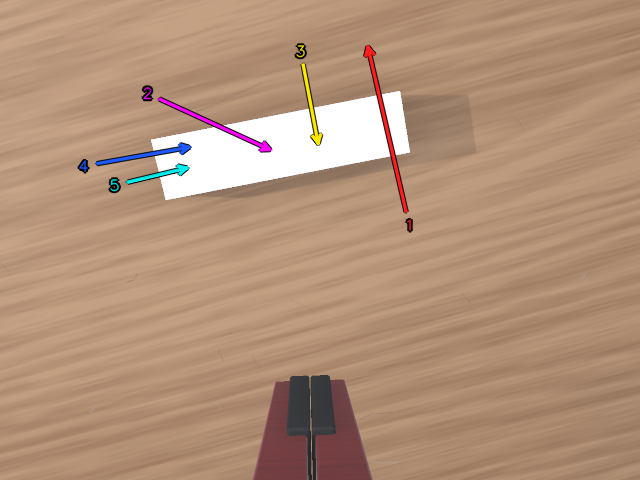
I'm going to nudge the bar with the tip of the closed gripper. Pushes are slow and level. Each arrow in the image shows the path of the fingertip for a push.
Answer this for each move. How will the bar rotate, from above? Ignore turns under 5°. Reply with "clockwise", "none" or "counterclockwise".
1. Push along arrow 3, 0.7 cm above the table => clockwise
